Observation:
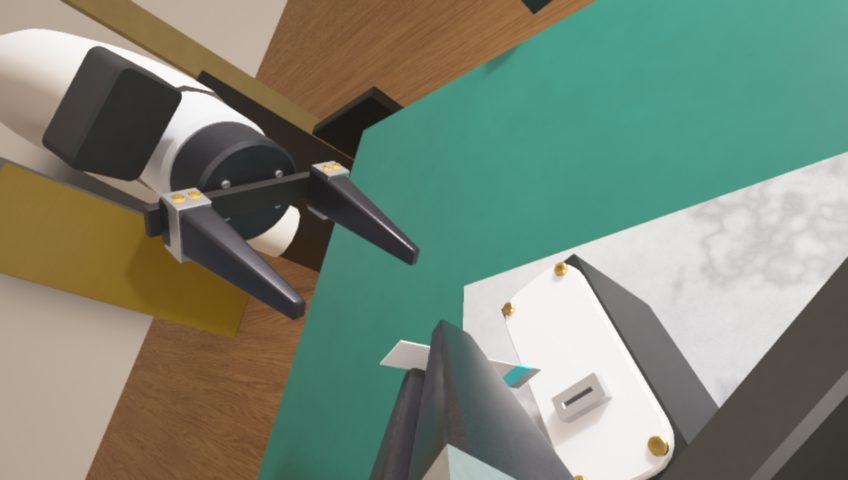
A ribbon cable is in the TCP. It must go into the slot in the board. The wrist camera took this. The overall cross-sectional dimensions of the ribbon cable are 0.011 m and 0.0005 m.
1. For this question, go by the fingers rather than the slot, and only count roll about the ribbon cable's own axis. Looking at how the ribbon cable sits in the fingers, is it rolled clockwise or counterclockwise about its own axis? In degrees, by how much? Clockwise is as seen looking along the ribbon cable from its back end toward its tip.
20° clockwise
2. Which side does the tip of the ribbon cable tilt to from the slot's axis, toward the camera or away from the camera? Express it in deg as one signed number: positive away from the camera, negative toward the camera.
-7
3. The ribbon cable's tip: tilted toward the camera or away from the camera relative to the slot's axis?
Toward
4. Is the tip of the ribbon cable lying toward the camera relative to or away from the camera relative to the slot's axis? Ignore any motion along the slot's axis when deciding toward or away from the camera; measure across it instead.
Toward
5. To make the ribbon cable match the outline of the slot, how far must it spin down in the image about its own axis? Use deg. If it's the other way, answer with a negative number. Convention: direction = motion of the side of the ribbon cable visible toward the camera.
-1
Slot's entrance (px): [577, 396]
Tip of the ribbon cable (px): [529, 379]
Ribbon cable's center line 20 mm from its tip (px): [479, 369]
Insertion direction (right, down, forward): [0.73, 0.38, 0.57]
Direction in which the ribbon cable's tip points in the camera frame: [0.83, 0.28, 0.48]
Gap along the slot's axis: 30 mm
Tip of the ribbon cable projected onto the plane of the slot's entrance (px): [580, 398]
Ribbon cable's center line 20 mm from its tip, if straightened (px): [487, 363]
